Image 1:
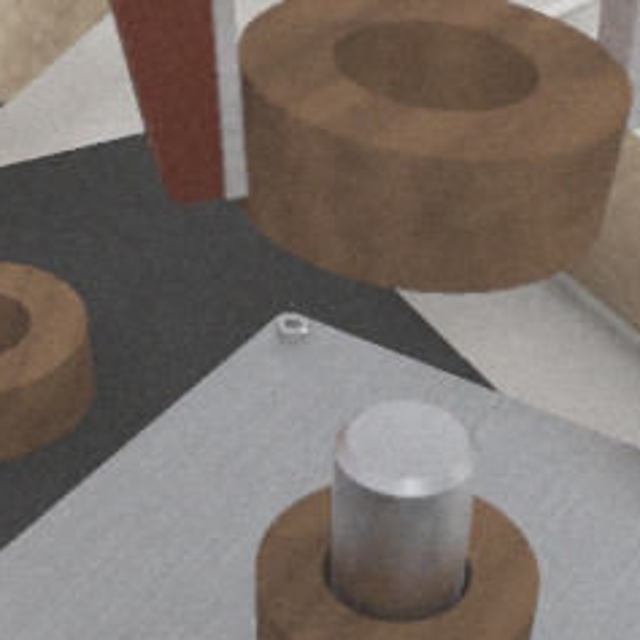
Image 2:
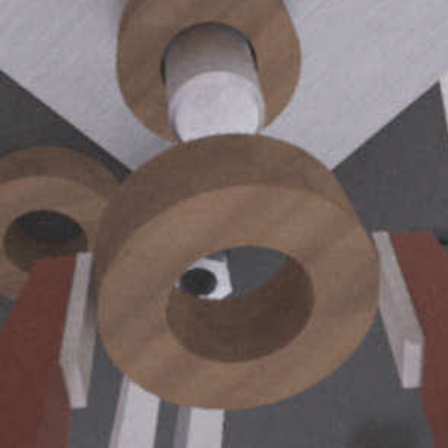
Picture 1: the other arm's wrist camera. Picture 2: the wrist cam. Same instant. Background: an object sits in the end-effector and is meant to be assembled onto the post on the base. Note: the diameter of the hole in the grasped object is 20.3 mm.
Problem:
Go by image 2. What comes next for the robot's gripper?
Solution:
Swing the object's rear end 4.3 deg left, pivoting on its leading end. Move the object 2 mm right and 2 mm closer to the camera. Then push it straight on.
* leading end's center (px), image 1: [417, 194]
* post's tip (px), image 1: [407, 439]
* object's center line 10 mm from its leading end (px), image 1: [431, 101]
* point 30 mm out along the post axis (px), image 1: [424, 223]
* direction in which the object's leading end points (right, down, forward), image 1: [-0.09, 0.69, 0.72]
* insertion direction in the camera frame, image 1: [-0.02, 0.67, 0.74]
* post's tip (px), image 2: [217, 119]
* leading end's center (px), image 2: [224, 245]
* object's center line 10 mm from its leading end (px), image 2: [236, 288]
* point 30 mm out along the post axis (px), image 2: [232, 214]
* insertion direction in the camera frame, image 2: [-0.03, -0.50, 0.87]
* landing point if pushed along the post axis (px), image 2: [208, 130]
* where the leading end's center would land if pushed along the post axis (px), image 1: [398, 452]
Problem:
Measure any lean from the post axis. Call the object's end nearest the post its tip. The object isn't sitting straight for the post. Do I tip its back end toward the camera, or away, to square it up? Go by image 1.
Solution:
Toward
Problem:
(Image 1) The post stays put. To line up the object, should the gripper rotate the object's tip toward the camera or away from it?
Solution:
Rotate the tip 1.9° away from the camera.
